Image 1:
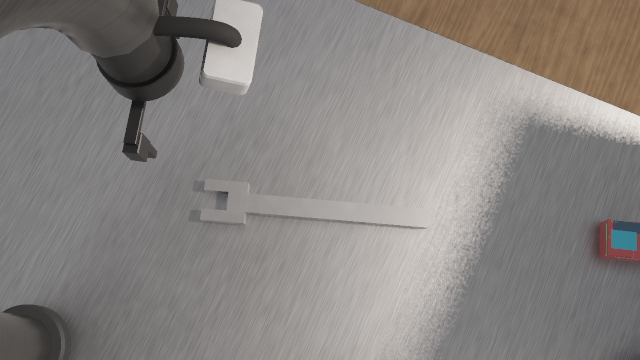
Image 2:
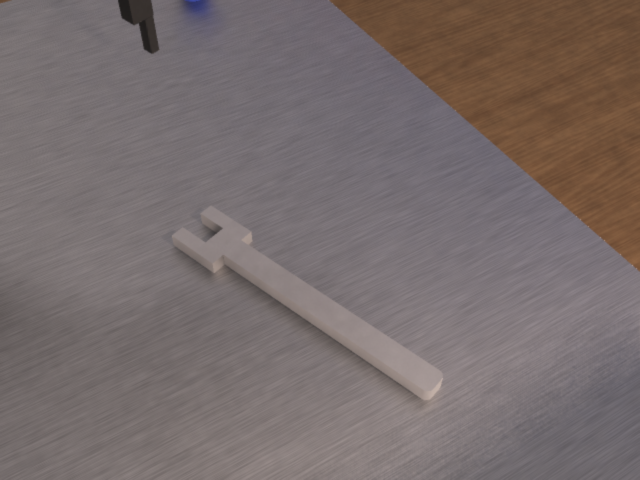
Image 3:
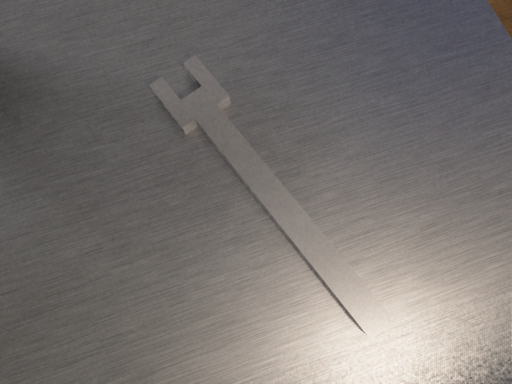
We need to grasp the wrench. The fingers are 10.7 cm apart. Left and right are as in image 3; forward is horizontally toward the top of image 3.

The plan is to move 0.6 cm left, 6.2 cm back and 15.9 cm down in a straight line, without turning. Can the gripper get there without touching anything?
Yes
